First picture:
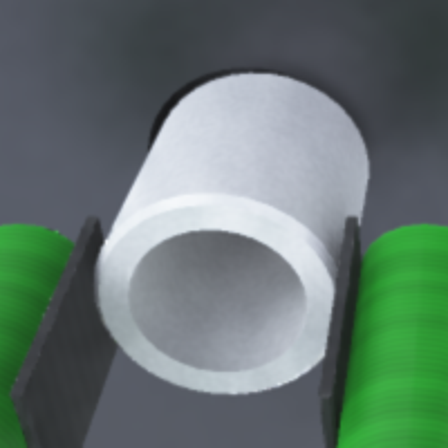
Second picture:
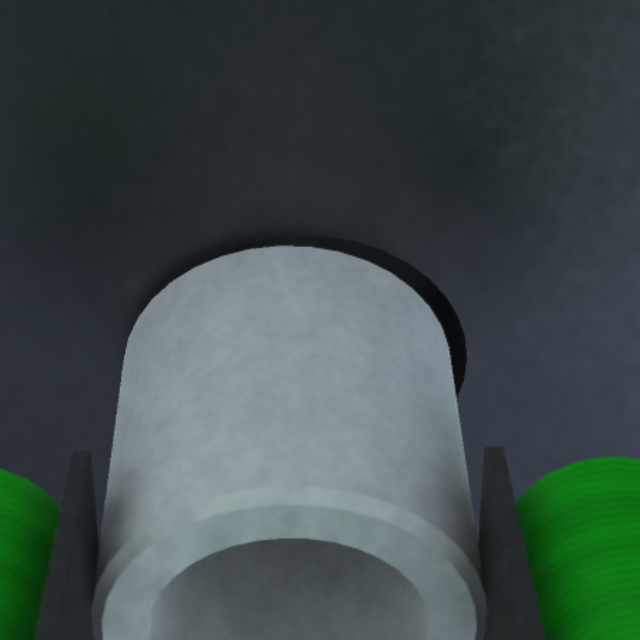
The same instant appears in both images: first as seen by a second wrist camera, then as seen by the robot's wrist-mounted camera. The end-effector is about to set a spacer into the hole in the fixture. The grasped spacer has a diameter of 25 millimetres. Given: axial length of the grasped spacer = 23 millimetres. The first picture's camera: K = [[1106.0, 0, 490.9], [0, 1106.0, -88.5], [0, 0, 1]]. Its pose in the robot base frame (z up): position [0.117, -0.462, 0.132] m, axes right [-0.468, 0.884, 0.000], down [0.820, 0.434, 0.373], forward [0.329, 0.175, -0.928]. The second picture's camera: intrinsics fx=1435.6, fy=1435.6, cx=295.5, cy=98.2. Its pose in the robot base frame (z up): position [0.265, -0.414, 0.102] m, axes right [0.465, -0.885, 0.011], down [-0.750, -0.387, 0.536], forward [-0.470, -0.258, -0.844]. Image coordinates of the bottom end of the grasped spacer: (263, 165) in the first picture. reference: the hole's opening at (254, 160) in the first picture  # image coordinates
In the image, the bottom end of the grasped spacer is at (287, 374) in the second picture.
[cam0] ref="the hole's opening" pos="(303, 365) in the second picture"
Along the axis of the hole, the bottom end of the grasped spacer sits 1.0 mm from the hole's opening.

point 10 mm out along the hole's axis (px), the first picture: (236, 212)
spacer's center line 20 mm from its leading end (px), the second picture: (289, 590)
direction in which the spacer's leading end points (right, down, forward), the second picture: [-0.01, -0.54, 0.84]
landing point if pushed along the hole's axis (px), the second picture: (287, 365)
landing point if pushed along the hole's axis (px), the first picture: (264, 160)
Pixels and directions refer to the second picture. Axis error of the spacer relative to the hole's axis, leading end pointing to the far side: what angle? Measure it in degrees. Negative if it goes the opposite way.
0
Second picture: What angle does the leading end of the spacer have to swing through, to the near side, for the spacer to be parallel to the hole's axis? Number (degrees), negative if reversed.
0
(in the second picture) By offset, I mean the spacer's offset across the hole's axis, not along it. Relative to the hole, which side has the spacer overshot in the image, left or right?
Left
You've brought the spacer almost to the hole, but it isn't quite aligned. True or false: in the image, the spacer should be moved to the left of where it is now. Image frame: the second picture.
False
